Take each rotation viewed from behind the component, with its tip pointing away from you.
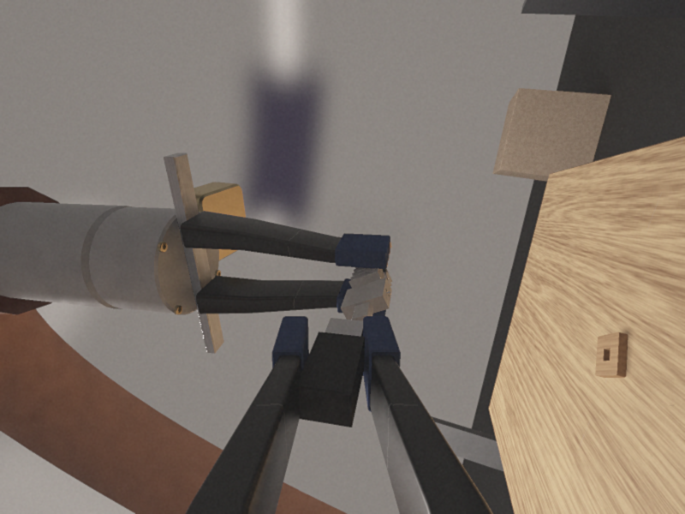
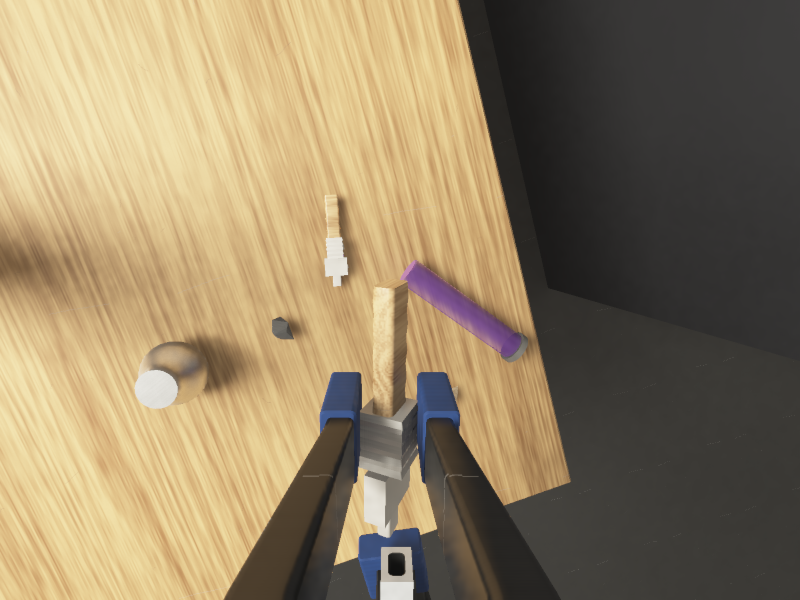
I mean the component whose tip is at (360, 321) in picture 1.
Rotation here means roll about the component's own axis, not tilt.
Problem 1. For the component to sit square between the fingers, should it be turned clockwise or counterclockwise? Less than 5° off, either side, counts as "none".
counterclockwise
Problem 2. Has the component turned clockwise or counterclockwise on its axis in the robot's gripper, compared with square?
clockwise
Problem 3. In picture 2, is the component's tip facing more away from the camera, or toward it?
away
